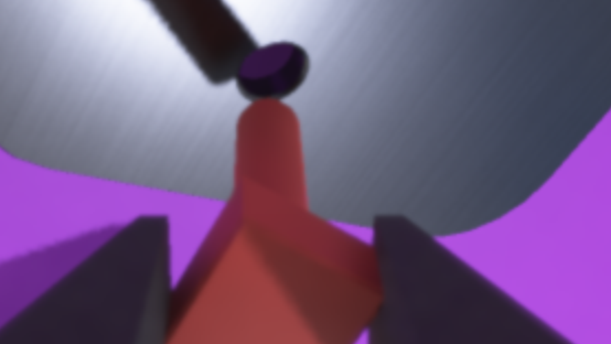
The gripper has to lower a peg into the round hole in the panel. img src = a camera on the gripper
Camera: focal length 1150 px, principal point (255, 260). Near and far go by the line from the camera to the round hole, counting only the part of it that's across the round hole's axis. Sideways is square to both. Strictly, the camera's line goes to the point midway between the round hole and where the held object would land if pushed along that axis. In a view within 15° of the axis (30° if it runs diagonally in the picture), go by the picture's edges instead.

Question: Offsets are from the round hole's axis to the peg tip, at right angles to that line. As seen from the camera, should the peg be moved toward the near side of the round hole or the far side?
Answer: near
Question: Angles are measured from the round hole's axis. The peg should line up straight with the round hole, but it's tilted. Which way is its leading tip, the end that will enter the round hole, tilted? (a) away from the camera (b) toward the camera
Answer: a
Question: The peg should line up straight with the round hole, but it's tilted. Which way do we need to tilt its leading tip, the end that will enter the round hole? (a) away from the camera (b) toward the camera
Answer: b
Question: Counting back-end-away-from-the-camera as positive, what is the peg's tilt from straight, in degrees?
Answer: -29 degrees
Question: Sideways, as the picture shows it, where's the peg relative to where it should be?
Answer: Too far left
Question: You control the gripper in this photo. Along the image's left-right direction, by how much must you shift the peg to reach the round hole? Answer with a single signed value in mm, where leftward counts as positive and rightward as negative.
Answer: -3.8 mm
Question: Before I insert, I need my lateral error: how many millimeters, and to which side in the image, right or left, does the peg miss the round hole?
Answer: 3.8 mm, left
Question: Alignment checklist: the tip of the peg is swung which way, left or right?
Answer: right
